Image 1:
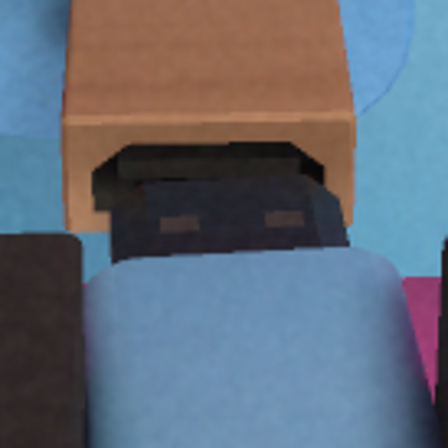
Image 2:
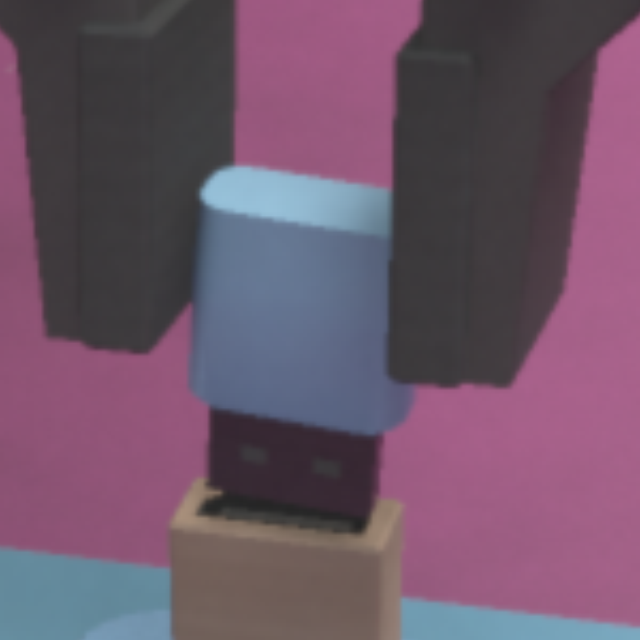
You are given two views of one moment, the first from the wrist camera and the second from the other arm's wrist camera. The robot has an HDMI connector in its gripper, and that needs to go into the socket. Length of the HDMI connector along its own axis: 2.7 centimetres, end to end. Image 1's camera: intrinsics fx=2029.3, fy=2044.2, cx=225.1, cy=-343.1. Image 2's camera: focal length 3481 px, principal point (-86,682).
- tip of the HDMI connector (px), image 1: (224,206)
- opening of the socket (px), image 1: (208,176)
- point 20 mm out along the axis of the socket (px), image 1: (216,409)
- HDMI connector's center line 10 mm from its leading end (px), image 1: (241,320)
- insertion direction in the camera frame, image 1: [-0.03, -0.37, 0.93]
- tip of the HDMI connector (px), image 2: (294,492)
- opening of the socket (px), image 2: (285,511)
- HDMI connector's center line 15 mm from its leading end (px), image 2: (305,333)
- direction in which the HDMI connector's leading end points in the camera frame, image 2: [0.00, 0.82, 0.57]
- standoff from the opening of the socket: 2.3 mm
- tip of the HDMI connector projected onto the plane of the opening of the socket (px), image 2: (294,515)
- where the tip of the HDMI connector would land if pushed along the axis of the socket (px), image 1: (223,183)
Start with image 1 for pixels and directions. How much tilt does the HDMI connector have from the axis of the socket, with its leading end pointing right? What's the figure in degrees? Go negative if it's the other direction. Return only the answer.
-4
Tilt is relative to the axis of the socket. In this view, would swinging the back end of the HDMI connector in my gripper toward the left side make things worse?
No
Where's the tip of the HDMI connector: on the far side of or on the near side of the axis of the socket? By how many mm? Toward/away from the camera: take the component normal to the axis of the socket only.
far side, 0.6 mm
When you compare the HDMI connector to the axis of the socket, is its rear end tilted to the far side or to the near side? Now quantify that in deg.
far side, 1 degree
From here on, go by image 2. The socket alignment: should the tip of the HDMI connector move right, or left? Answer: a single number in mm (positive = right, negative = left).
-0.7
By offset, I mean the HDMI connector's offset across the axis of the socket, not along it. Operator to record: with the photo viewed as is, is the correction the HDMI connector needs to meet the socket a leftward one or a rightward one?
Leftward
